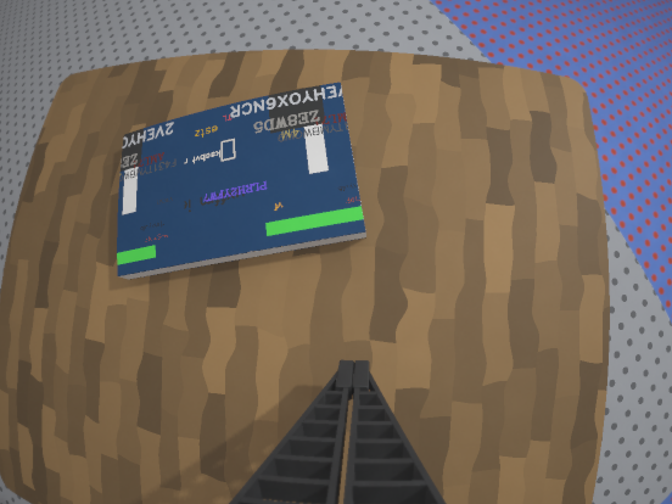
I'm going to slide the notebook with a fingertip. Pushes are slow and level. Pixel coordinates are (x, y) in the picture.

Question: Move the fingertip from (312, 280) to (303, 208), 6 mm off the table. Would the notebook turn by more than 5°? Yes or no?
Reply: Yes
